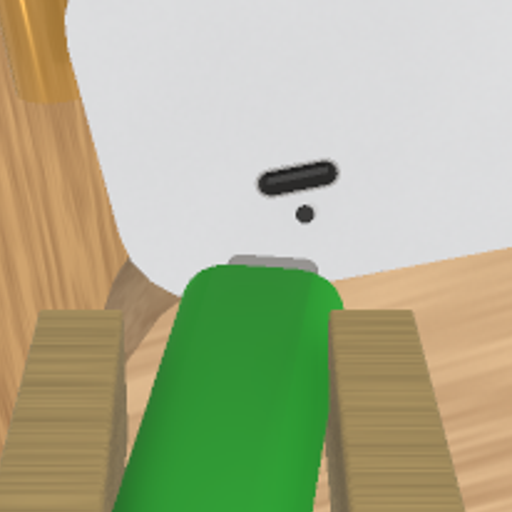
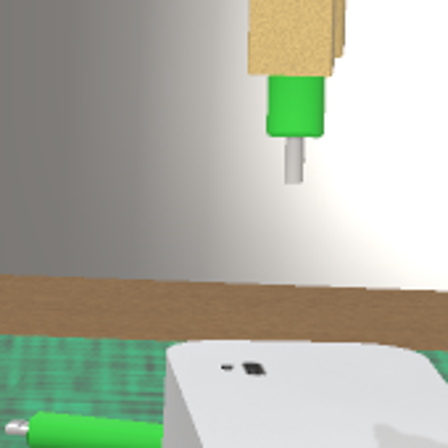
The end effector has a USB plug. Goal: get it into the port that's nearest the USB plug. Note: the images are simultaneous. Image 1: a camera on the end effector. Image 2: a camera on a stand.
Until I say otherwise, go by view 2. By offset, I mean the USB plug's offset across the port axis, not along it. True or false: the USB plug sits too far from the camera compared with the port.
True
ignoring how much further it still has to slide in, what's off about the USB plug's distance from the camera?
it's too far
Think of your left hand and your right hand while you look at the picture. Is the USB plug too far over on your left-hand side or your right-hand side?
It's too far over on the right-hand side.
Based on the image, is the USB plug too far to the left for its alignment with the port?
No
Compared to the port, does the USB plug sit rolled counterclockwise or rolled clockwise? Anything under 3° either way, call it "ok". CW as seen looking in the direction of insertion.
Clockwise
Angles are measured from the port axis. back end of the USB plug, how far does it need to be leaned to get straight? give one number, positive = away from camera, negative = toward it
-8°
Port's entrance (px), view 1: [297, 178]
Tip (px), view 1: [273, 267]
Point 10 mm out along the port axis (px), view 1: [300, 219]
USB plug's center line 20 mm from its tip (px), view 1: [243, 387]
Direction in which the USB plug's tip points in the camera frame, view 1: [0.14, -0.56, 0.82]
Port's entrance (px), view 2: [253, 368]
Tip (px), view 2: [293, 182]
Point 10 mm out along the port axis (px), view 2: [257, 306]
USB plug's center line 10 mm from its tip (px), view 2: [295, 117]
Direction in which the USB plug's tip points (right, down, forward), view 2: [-0.03, 0.99, 0.16]
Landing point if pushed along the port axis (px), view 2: [283, 366]
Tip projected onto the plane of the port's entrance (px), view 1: [268, 140]
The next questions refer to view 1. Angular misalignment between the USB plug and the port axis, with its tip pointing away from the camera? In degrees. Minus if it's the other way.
-1
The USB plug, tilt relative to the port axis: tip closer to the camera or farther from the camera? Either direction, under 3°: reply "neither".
neither
